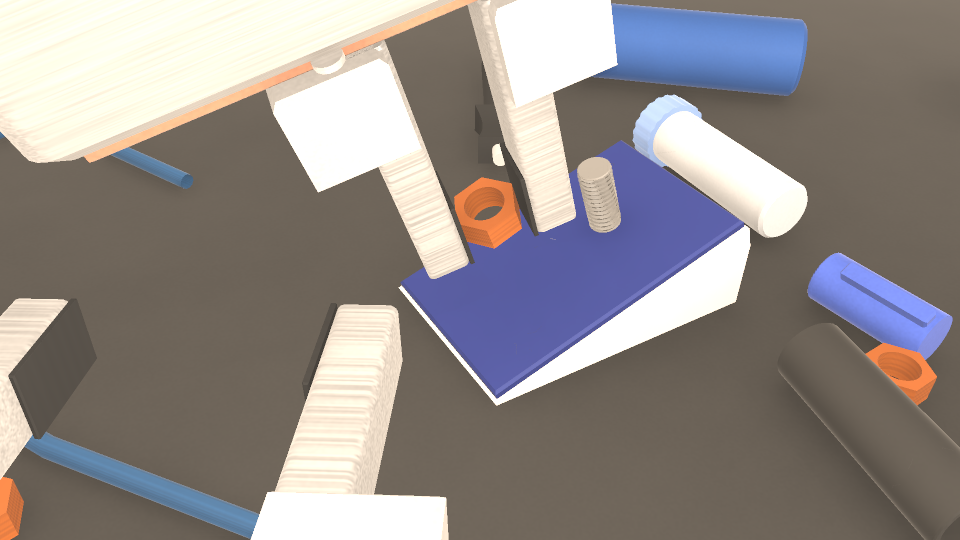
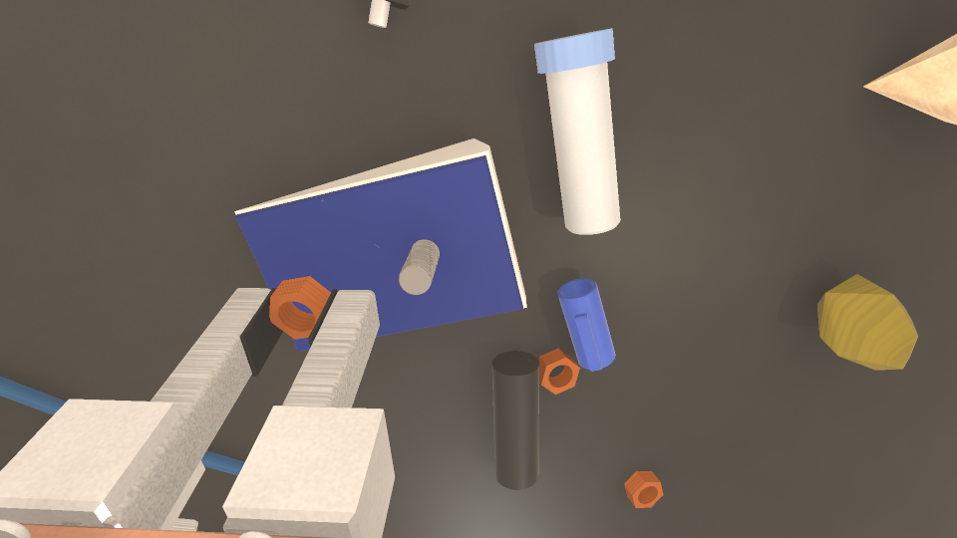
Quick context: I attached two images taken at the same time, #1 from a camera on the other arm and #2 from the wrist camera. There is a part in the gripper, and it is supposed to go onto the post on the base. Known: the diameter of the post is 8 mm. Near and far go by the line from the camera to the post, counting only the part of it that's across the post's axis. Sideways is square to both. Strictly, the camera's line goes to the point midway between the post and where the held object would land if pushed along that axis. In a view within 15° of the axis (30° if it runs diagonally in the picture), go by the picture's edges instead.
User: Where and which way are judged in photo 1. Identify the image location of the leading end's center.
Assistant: [492, 222]
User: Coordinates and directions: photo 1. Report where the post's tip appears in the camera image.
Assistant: [593, 167]
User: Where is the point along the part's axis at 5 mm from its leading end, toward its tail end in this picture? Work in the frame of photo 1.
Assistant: [486, 208]
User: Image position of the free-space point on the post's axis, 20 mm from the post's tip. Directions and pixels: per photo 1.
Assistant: [578, 96]
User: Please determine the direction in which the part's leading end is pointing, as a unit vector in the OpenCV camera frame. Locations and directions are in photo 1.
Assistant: [0.26, 0.54, 0.80]
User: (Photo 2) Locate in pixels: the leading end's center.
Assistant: [307, 299]
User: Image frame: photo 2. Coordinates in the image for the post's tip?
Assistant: [414, 281]
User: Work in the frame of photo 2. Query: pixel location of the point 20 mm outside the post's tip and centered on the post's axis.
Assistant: [397, 324]
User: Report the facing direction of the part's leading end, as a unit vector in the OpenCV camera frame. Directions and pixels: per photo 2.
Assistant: [0.11, -0.54, 0.83]
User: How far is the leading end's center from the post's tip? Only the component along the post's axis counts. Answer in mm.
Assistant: 1 mm
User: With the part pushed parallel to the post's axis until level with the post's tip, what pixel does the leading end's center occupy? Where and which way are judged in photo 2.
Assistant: [309, 296]
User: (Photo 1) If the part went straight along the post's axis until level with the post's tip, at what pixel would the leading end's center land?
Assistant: [493, 226]
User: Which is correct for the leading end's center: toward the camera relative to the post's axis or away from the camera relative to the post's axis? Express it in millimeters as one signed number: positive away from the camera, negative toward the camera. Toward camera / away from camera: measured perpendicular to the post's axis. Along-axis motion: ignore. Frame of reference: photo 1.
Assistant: -10
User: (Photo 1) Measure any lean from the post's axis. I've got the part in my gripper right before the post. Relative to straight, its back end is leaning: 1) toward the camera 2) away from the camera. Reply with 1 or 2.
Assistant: 1
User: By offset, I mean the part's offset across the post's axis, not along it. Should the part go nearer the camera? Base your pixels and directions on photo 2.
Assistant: Yes
